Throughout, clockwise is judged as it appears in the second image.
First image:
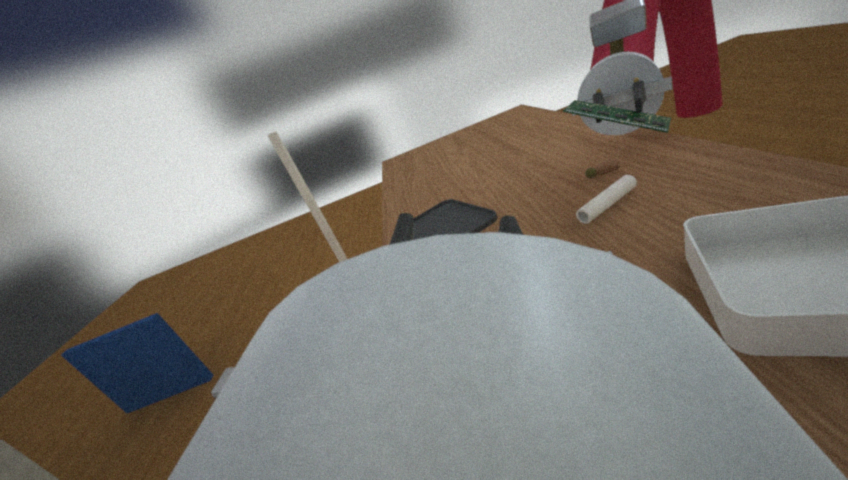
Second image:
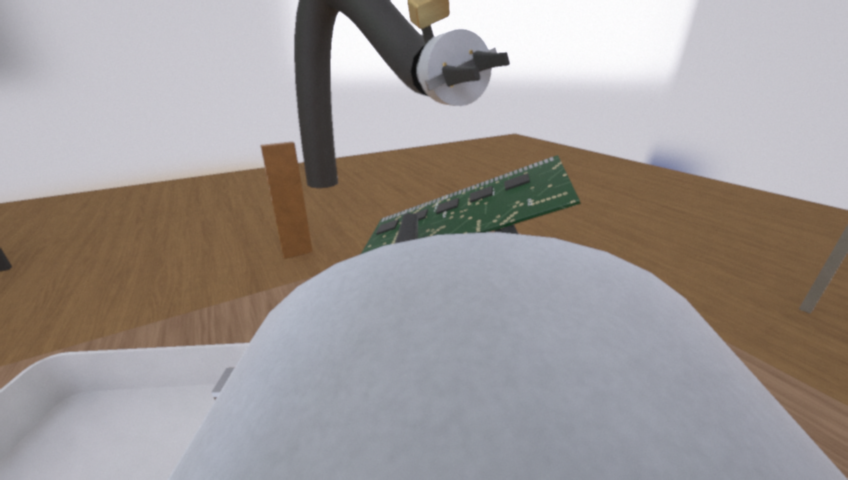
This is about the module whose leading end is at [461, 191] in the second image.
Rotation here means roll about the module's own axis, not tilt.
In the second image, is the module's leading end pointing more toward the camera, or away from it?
Away
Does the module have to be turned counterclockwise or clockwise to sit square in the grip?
Clockwise
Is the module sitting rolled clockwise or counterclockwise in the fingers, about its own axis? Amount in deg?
Counterclockwise, 26 degrees
